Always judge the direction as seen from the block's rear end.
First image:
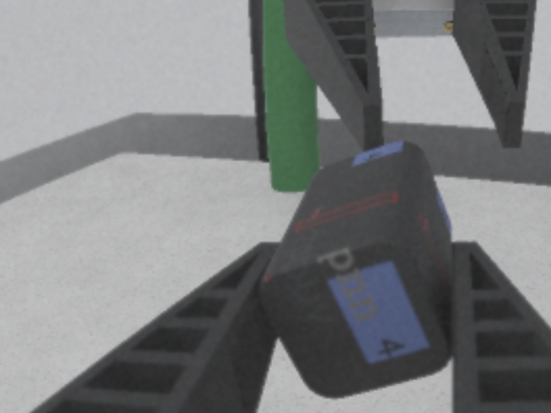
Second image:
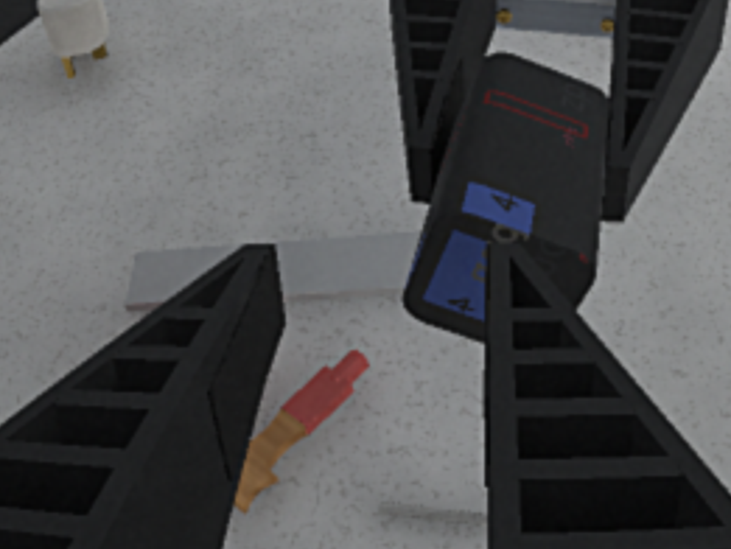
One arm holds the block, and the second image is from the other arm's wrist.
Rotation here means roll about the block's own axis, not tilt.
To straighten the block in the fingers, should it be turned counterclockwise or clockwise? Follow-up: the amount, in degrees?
Clockwise, 18.8°

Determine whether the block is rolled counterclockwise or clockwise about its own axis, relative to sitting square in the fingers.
Counterclockwise

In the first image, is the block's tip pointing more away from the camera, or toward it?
Away
